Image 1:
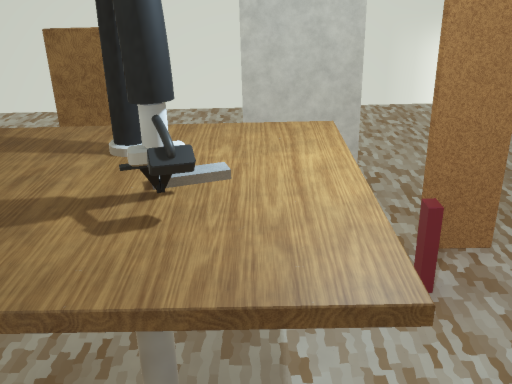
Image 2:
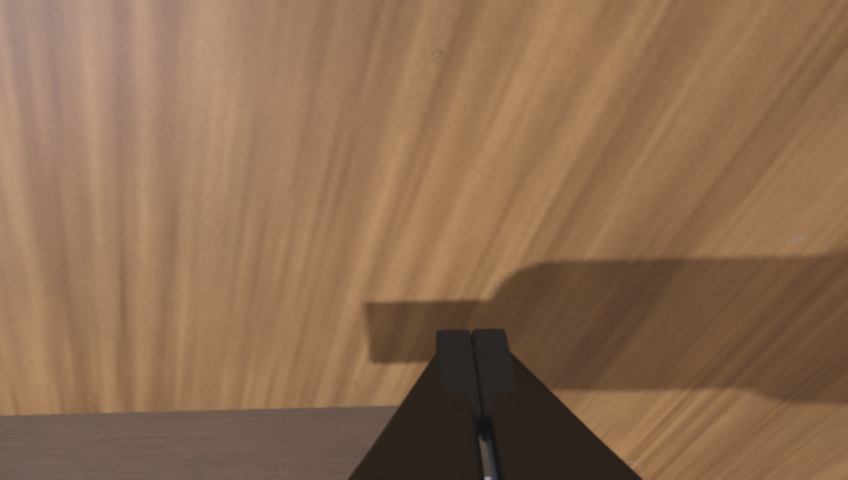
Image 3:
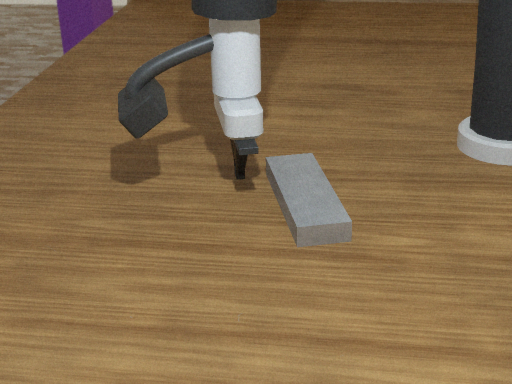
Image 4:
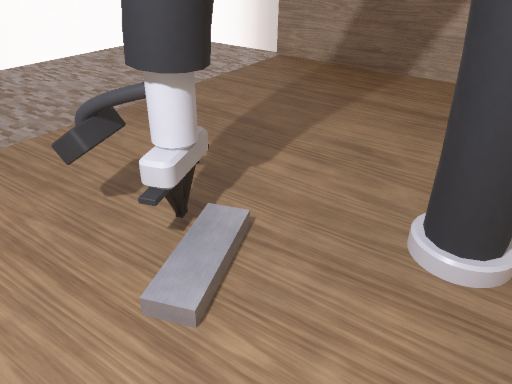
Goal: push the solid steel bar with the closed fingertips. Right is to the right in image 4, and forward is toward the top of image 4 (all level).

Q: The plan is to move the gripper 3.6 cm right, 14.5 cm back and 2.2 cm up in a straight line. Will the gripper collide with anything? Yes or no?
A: Yes
